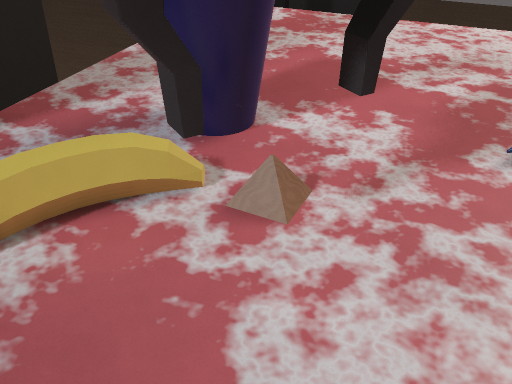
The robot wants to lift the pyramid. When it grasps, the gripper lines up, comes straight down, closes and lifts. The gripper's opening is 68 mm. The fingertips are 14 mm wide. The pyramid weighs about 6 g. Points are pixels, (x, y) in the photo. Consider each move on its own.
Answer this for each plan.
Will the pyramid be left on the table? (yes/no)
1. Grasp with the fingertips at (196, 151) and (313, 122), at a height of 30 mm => yes
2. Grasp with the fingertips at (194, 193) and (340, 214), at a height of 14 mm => yes
